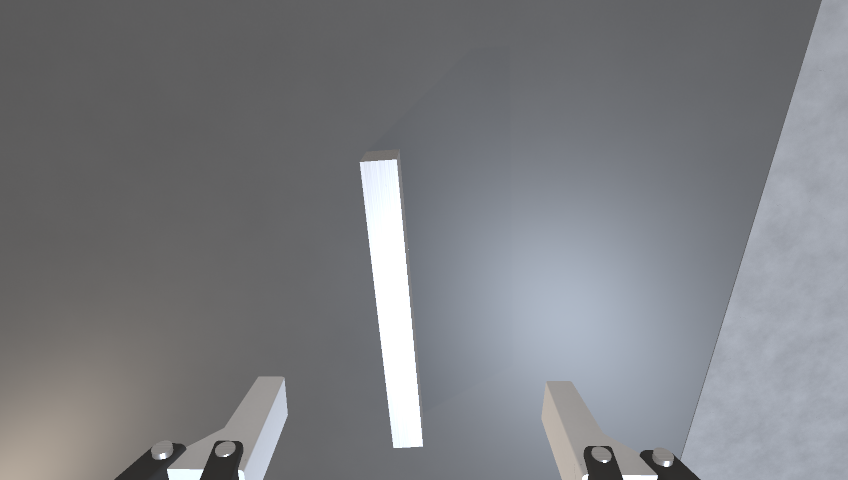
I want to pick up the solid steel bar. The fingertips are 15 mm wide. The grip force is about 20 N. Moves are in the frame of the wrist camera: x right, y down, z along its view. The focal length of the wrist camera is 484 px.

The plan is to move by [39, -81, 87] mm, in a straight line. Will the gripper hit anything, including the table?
Yes.

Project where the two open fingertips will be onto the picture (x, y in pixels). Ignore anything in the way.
[417, 174] and [580, 177]

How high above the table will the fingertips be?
1 mm

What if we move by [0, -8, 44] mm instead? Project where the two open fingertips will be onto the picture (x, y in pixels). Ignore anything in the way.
[317, 340] and [516, 343]

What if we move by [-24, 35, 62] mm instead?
[270, 430] and [453, 433]
